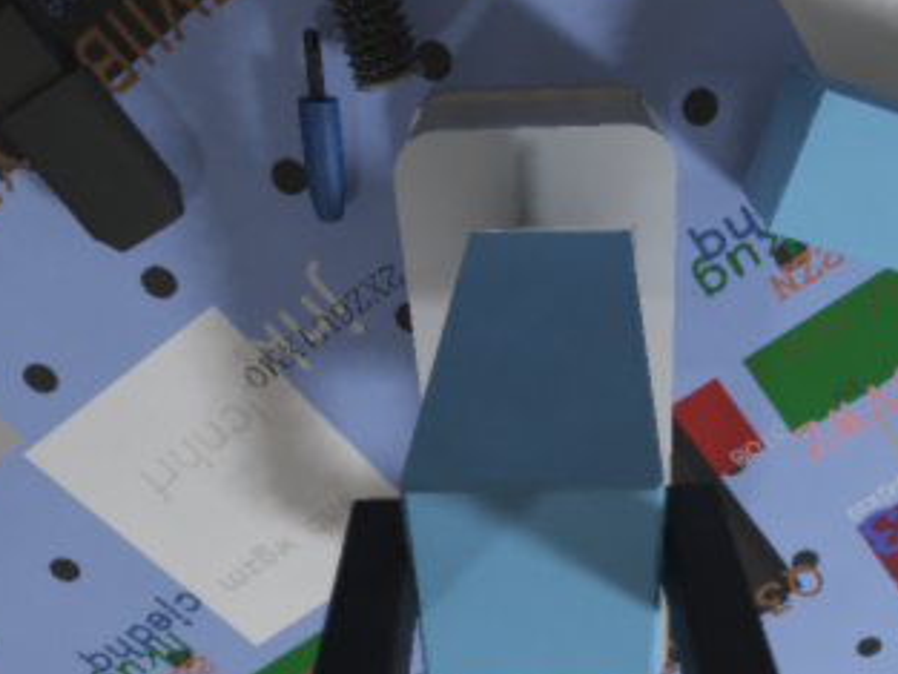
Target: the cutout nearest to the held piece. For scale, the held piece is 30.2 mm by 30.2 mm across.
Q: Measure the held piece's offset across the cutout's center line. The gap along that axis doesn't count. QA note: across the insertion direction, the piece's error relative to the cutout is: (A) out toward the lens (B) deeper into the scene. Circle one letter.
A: A
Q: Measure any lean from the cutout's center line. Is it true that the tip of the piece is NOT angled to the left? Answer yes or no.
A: yes
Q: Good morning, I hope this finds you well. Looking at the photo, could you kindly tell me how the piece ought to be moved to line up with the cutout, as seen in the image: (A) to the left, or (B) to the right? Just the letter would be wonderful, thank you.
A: B
